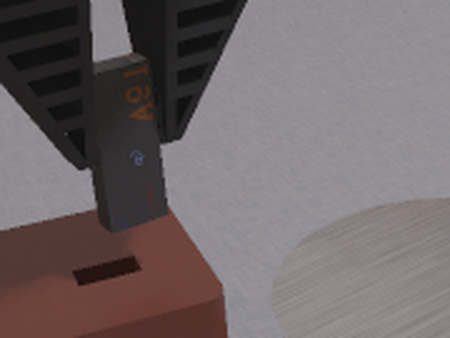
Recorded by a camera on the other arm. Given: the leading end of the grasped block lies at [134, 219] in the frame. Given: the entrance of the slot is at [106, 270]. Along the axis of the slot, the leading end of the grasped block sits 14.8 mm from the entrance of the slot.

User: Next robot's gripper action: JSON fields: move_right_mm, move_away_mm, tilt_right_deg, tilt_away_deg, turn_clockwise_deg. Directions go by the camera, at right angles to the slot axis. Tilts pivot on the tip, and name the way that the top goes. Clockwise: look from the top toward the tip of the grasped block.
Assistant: {"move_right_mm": -8.0, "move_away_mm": 3.2, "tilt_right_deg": 0, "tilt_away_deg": -2, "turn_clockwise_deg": 11}
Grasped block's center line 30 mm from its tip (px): [117, 99]
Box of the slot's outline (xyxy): [71, 255, 142, 286]
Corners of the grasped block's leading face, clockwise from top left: [99, 223], [155, 204], [168, 215], [112, 234]
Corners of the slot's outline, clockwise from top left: [71, 271], [133, 255], [142, 270], [78, 286]
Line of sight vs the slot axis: 59 deg
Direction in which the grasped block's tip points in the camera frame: [0.03, 0.88, 0.48]
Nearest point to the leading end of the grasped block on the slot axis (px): [98, 217]
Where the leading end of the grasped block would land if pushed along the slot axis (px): [141, 272]
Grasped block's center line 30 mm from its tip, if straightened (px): [118, 101]
